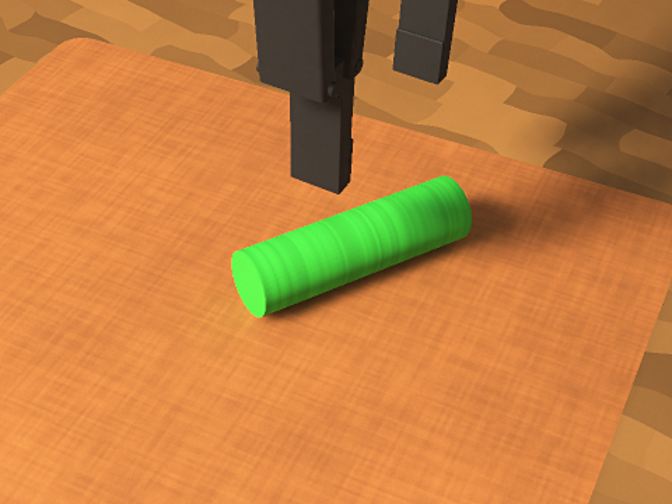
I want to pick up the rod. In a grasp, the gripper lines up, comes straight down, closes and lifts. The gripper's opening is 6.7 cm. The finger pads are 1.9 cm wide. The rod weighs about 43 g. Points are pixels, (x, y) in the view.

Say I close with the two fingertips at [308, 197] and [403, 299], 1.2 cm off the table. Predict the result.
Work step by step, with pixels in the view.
Way in: clear.
The fingers overlap it by 1.4 cm from their tips.
Width at the pads: 2.5 cm
Once gripped, the pads press on it head-on.
Weight: about 43 g
Center of mass: [353, 244], 0.0 cm horizontally from the middle of where it's gripped
The pads can hold that.
Answer: It's held firmly, and lifts cleanly.
